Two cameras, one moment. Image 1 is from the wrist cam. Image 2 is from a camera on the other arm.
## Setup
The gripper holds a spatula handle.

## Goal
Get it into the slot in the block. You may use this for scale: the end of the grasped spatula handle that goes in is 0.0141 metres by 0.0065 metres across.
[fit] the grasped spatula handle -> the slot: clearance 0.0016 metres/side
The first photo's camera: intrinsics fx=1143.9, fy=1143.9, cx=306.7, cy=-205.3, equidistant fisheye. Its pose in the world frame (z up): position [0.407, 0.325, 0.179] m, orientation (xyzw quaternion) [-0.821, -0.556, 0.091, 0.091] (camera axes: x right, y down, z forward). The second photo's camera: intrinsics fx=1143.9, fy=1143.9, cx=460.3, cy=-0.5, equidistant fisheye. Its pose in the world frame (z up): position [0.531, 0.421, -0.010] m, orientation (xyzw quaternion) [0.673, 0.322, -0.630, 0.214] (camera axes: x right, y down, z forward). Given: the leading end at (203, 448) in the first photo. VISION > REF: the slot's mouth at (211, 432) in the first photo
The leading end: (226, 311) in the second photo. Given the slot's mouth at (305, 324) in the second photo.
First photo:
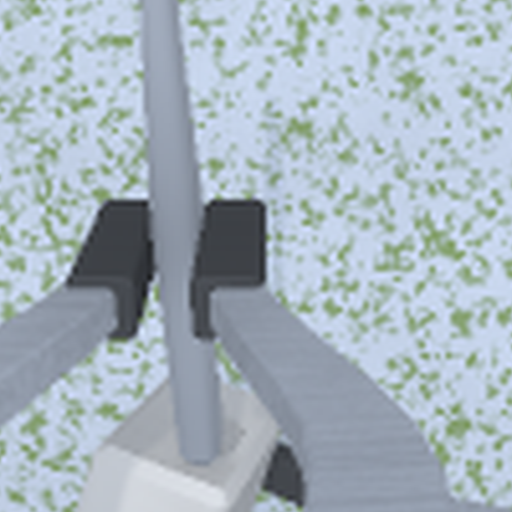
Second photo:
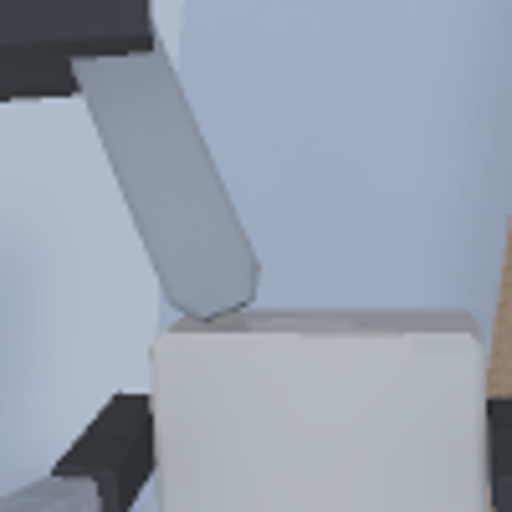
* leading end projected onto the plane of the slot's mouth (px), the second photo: (227, 325)
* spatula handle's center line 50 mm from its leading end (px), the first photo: (176, 205)
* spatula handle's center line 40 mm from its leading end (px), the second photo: (120, 62)
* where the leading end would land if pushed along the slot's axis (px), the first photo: (199, 457)
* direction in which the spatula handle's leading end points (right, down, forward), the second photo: [0.45, 0.85, -0.29]
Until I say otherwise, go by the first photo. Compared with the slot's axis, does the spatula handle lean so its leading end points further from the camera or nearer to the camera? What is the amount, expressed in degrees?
further, 24°
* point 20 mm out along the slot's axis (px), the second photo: (302, 181)
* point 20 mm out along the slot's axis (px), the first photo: (245, 331)
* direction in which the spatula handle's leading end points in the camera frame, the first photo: [0.02, 0.96, 0.27]
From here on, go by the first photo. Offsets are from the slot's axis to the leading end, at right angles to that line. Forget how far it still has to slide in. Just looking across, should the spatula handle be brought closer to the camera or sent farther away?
farther away
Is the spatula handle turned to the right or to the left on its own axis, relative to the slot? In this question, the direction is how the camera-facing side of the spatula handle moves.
right
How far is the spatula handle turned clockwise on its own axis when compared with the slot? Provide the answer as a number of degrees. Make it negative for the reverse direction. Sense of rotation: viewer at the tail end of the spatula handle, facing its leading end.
-16
